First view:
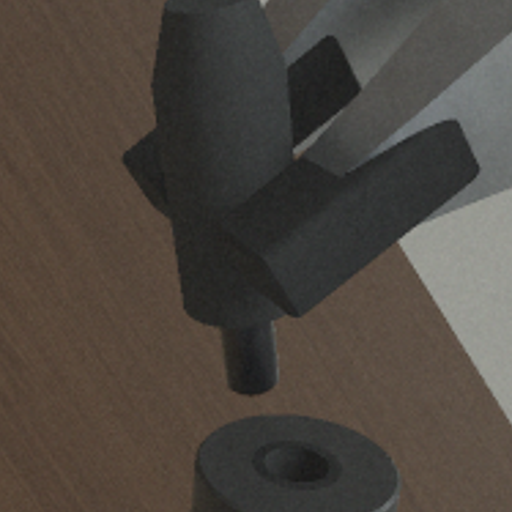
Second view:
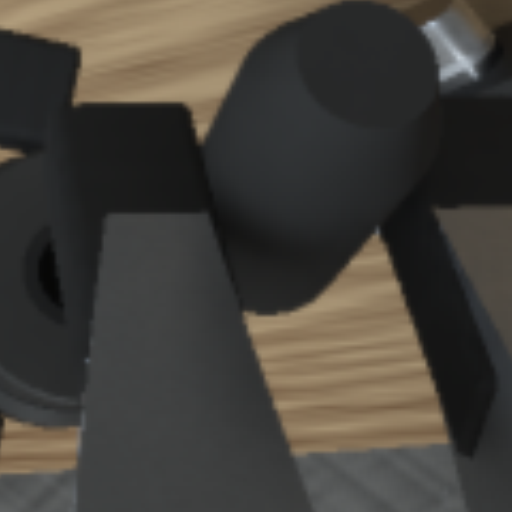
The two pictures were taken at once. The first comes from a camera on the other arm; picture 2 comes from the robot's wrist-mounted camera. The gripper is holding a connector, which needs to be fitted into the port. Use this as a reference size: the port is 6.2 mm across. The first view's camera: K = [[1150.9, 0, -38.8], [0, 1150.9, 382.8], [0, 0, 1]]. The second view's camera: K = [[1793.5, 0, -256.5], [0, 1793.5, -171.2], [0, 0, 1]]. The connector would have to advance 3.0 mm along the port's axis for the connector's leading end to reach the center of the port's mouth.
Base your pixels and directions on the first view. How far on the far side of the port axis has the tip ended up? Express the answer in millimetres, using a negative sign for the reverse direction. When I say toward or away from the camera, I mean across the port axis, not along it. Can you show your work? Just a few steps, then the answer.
Tip at [253, 385], port at [296, 464]
Gap along the axis ≈ 3.0 mm
Pushed straight in, it lands at [250, 409]
Its miss has a component of 48.7 px farther from the camera
Scale that way ≈ 5.17 px/mm
Offset = 48.7 / 5.17 = 9.4 mm
=> 9.4
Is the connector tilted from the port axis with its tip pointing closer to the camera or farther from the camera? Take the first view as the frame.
Farther
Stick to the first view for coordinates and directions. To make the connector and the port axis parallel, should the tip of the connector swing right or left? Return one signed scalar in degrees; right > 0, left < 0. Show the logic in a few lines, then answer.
Tip at [253, 385]
30 mm back along its center line: [222, 119]
If it were straight, that would be at [284, 107]
The difference has a component of 58.4 px left
At about 11.09 px/mm, that's 58.4 / 11.09 = 5.3 mm
Its back end leans asin(5.3 / 30) = 10° that way, so its tip points right
=> -10
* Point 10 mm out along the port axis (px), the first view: [308, 377]
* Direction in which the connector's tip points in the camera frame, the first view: [0.23, 0.82, 0.52]
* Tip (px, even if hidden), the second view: [226, 275]
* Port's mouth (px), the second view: [78, 271]
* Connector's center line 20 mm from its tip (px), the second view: [284, 188]
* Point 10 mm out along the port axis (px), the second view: [94, 259]
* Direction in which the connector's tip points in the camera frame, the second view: [0.04, 0.50, 0.86]
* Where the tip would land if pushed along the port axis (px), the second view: [218, 278]
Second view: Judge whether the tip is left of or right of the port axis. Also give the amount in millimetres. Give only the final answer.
10.8 mm right
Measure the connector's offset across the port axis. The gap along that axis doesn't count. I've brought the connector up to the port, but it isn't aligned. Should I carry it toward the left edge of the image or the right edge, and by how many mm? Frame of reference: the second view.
The left edge, 10.8 mm
